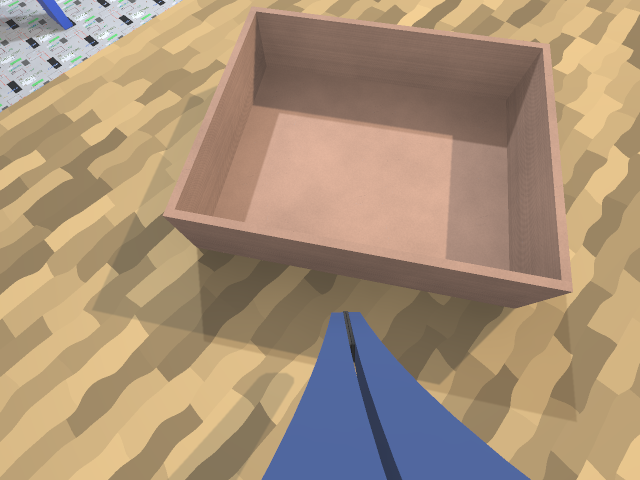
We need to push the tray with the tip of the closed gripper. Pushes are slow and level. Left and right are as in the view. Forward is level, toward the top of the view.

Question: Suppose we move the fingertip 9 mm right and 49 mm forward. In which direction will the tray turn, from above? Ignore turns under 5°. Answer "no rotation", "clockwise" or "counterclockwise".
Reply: no rotation

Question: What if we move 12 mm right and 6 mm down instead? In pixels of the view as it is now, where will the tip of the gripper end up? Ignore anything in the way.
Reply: [370, 320]

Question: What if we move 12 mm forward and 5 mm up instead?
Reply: [345, 289]
